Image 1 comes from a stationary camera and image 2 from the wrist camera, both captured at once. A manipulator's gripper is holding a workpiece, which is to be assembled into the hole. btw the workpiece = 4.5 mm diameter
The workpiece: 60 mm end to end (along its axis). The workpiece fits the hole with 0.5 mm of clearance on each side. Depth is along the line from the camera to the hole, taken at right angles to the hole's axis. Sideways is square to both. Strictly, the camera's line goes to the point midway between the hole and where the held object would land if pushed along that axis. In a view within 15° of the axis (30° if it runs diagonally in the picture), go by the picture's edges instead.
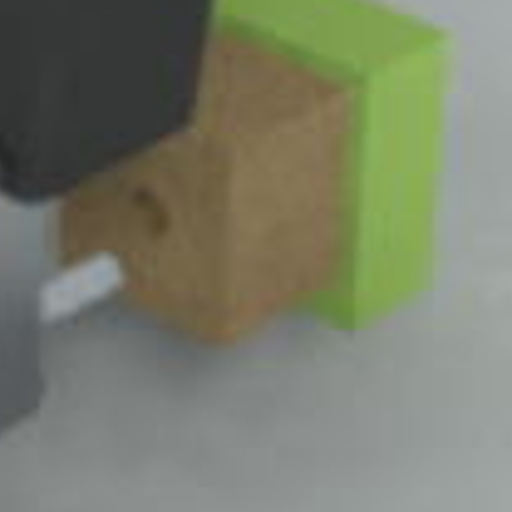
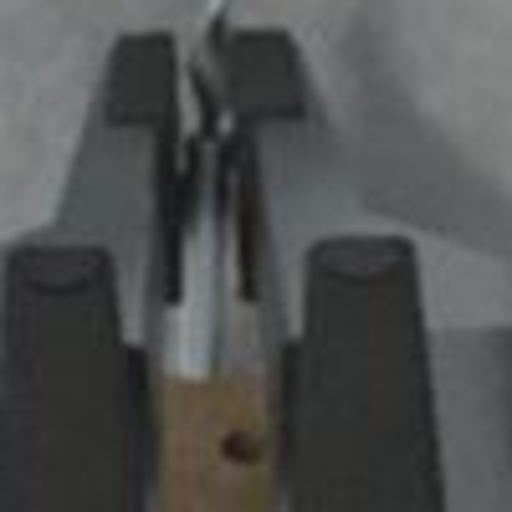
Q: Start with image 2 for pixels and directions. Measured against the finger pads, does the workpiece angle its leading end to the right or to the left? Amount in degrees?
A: 4 deg left

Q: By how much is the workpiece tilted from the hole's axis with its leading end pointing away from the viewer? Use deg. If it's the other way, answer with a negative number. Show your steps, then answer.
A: If it were straight, the workpiece would be seen about 51° from end-on
It's seen about 53° from end-on
Its tail end leans 53 - 51 = 2° away from the viewer, so its leading end points toward the viewer
So: -2

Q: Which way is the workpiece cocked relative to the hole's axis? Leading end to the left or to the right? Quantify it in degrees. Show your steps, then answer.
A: Leading end at [198, 370]
30 mm back along its center line: [210, 102]
If it were straight, that would be at [187, 107]
The difference has a component of 22.5 px to the right
At about 11.12 px/mm, that's 22.5 / 11.12 = 2.0 mm
Its tail end leans asin(2.0 / 30) = 4° that way, so its leading end points to the left
So: 4 deg left

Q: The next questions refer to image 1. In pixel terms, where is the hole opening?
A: [149, 213]

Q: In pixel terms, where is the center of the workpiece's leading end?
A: [110, 270]

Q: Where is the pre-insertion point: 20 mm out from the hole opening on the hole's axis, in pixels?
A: [13, 288]

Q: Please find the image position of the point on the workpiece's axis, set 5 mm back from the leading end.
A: [74, 289]

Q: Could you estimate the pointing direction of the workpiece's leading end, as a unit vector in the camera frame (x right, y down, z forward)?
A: [0.65, -0.34, 0.68]

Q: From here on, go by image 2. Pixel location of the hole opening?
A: [244, 446]

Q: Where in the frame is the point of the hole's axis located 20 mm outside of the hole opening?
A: [242, 296]

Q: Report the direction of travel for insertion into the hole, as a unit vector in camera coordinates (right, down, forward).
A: [0.03, 0.90, 0.43]

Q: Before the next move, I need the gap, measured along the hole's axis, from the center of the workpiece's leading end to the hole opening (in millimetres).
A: 10.7

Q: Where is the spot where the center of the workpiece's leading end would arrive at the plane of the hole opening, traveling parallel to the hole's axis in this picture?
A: [201, 446]

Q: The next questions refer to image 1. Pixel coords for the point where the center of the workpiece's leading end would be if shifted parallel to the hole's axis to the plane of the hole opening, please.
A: [181, 230]

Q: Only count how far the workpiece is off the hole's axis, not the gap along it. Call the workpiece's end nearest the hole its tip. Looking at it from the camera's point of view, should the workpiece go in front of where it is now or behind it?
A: behind

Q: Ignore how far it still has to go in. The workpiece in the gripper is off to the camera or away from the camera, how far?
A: To the camera, 3.3 mm.
